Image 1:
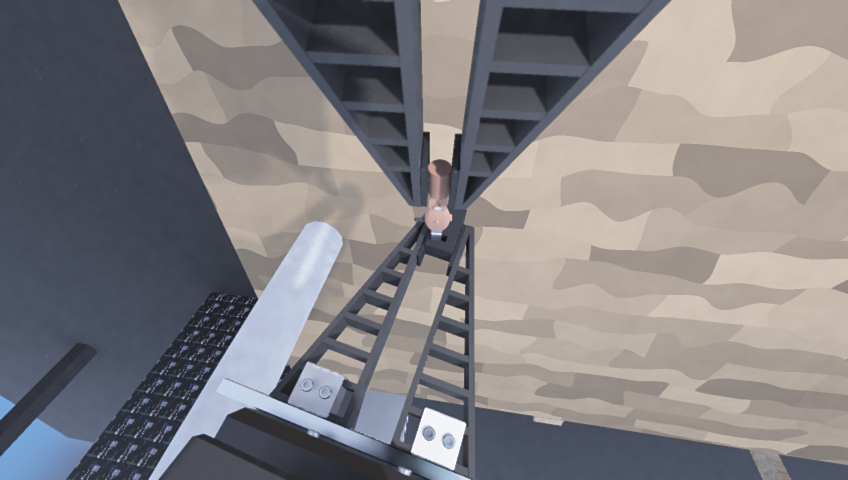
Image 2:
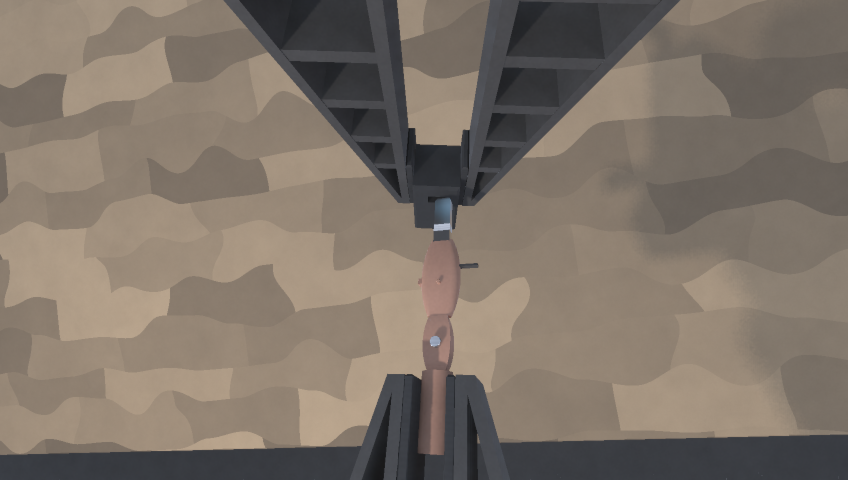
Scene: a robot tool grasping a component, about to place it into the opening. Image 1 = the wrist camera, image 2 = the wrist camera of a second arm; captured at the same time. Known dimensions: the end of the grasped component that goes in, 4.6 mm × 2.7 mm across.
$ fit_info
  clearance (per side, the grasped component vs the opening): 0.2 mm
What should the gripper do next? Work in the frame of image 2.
Turn the component 15° clockwise, as seen from its tail end. Shift the component 2 mm left and 2 mm away from the camera. Then slide it straight in.
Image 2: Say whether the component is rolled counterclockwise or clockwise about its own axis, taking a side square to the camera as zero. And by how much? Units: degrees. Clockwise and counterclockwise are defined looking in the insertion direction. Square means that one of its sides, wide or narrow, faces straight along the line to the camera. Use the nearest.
14° counterclockwise
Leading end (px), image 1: [436, 238]
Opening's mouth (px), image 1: [441, 237]
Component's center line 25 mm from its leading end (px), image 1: [437, 218]
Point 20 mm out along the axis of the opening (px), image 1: [443, 222]
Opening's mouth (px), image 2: [436, 199]
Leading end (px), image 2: [443, 200]
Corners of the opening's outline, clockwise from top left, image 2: [428, 196], [445, 197], [444, 202], [428, 202]
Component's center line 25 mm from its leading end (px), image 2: [441, 277]
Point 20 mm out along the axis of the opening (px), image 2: [433, 258]
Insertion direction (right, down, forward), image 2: [0.06, -0.87, 0.48]
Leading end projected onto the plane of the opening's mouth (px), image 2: [444, 196]
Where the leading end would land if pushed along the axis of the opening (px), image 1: [436, 239]
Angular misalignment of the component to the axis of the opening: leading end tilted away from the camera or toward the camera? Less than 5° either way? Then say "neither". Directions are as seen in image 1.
neither
